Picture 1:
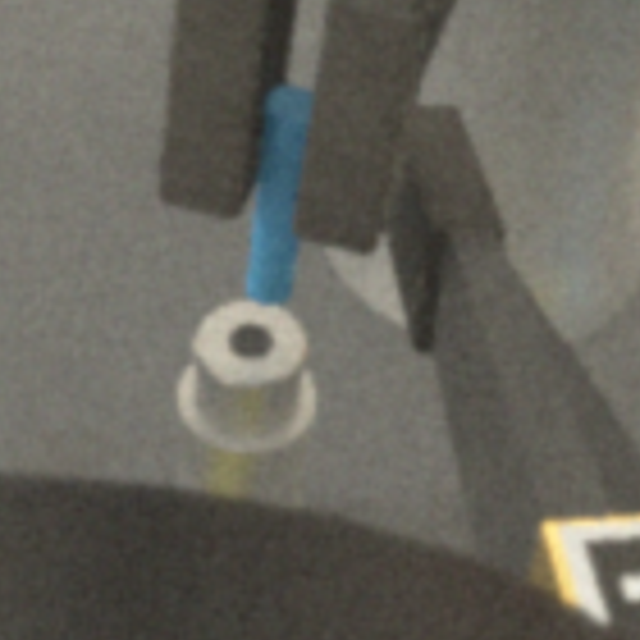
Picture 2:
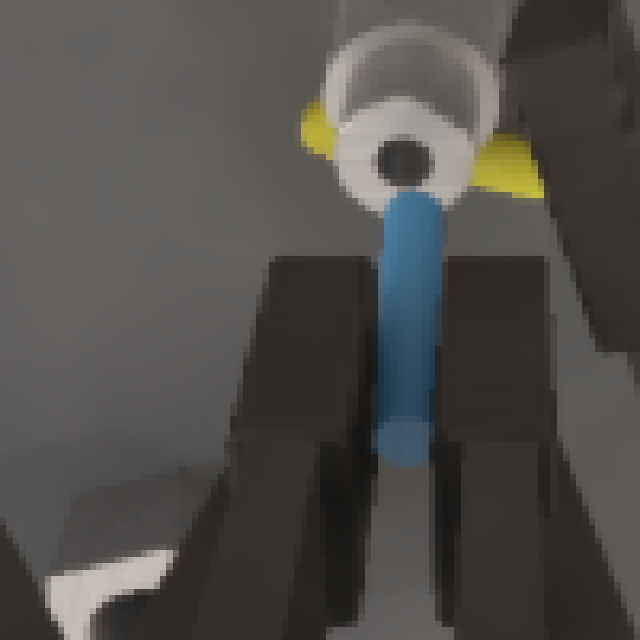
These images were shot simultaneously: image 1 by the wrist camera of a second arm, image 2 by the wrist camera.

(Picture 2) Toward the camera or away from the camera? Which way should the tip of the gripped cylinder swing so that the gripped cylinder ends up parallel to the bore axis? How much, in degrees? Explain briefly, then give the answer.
Tip at (413, 213)
20 mm back along its center line: (409, 361)
If it were straight, that would be at (397, 353)
The difference has a component of 6.9 px away from the camera
At about 9.35 px/mm, that's 6.9 / 9.35 = 0.7 mm
Its tail end leans asin(0.7 / 20) = 2° that way, so its tip points toward the camera
Answer: Away, 2°
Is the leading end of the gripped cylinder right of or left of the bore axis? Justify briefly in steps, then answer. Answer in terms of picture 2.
Tip at (413, 213), bore at (404, 163)
Gap along the axis ≈ 9.4 mm
Pushed straight in, it lands at (420, 156)
Its miss has a component of 15.6 px right
Scale that way ≈ 10.57 px/mm
Offset = 15.6 / 10.57 = 1.5 mm
Answer: Right
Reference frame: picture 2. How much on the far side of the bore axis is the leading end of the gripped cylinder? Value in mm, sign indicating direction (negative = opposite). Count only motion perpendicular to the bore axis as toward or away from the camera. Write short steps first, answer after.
Picture 2: tip at (413, 213), bore at (404, 163)
Picture 1: tip at (269, 288), bore at (250, 341)
Let g be the gap along the axis, d the offset away from picture 2's camera, and s the offset to the right in picture 2
s ≈ 1.5 mm
In picture 2 it looks 4.4 mm out along the axis: 0.56 g + 0.83 d - 0.01 s = 4.4
In picture 1 it looks 6.2 mm out along the axis: 0.63 g - 0.72 d - 0.29 s = 6.2
Solving: g = 9.4 mm, d = -1.0 mm
Answer: -1.0
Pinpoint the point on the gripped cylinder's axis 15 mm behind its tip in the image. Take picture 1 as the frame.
(281, 202)
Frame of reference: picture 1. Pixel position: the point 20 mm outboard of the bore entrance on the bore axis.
(258, 225)
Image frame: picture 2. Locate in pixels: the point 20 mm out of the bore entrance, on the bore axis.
(387, 290)
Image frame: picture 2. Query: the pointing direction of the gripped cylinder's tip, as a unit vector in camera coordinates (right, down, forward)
[-0.02, -0.65, 0.76]
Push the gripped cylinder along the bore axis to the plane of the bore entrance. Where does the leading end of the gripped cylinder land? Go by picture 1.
(265, 340)
